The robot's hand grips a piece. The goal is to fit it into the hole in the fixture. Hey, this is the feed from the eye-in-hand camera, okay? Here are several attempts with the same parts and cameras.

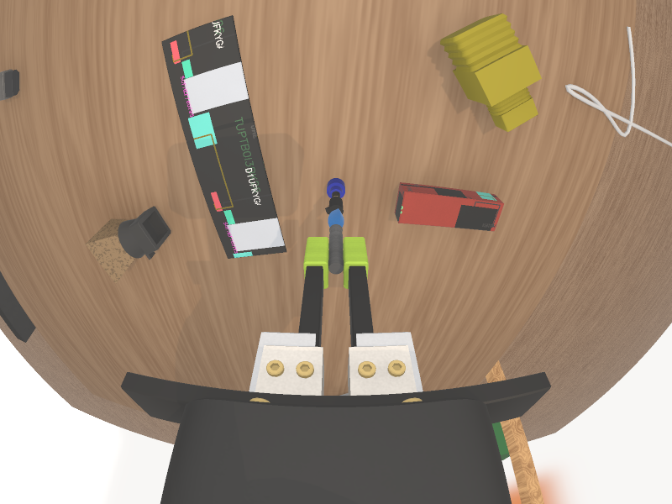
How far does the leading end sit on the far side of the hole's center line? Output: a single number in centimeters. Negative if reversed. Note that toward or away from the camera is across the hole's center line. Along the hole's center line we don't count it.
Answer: 0.00
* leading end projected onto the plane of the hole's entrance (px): [335, 195]
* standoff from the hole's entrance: 0.50 cm

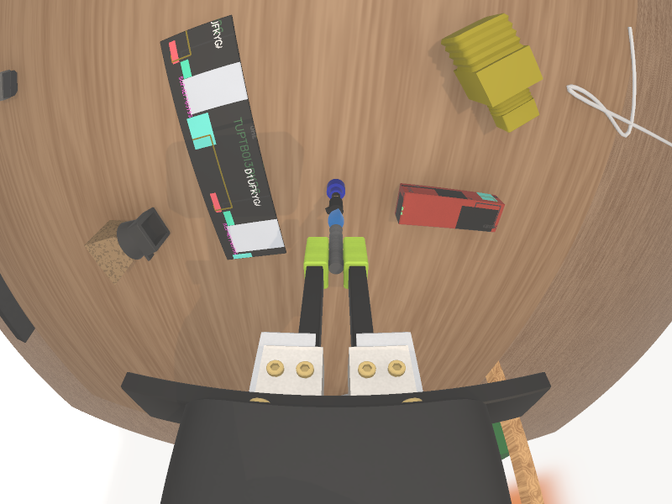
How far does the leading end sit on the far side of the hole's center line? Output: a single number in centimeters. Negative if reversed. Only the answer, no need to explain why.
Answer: 0.00
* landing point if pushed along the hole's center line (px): [335, 196]
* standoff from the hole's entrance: 0.35 cm
